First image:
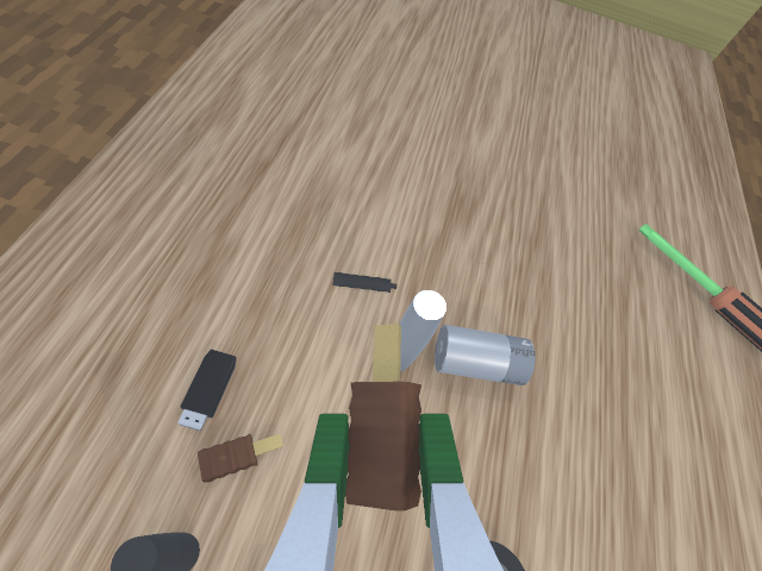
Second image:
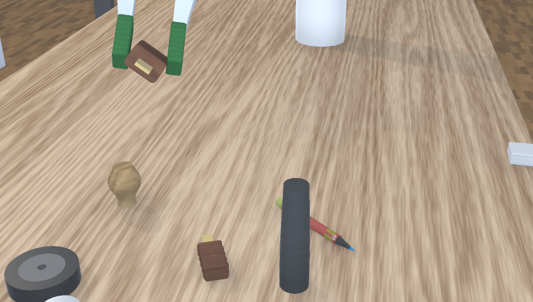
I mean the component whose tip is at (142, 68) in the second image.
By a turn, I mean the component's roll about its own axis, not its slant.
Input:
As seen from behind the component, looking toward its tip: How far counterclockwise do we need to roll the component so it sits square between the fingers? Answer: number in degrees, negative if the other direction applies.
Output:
-28
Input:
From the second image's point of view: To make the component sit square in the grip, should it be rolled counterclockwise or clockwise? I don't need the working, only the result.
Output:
Counterclockwise
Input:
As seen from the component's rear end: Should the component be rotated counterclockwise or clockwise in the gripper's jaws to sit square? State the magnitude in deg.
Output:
Clockwise, 28°
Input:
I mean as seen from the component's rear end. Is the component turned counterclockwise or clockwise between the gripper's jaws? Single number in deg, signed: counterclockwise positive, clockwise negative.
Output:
28
